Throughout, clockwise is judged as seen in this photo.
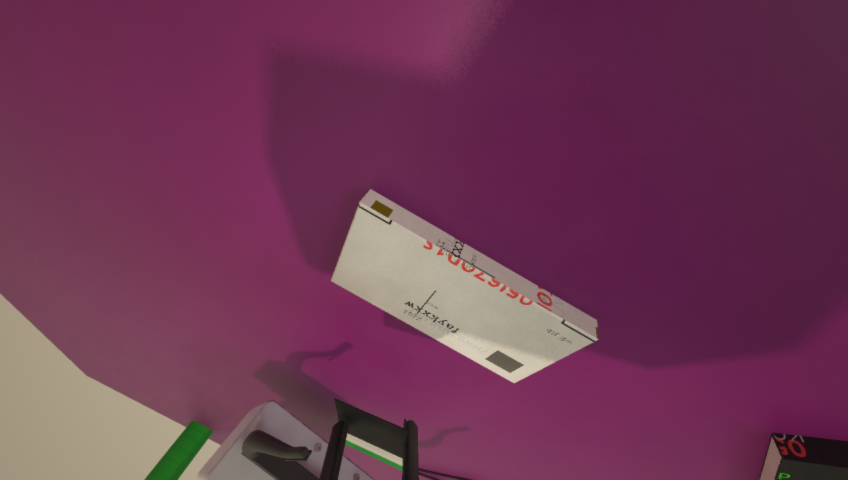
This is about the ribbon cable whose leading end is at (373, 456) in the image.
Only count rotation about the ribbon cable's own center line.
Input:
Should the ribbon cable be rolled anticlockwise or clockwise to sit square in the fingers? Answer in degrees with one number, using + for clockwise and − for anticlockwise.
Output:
-22
